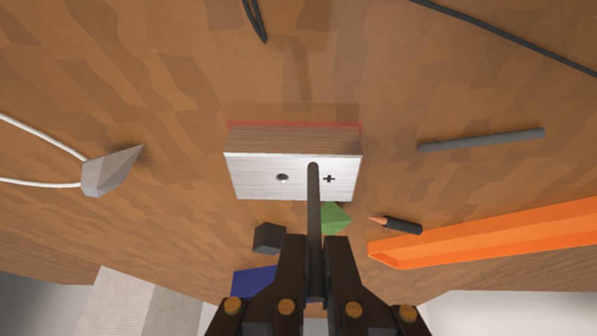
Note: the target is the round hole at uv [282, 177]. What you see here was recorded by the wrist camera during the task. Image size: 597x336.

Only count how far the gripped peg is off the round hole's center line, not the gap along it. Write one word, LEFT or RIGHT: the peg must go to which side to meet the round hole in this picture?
LEFT

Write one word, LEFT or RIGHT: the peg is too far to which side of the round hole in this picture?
RIGHT

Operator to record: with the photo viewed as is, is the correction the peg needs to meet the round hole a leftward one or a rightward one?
Leftward

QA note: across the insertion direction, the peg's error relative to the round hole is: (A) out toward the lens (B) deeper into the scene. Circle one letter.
A

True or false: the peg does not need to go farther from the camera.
False

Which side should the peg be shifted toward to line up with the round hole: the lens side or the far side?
the far side
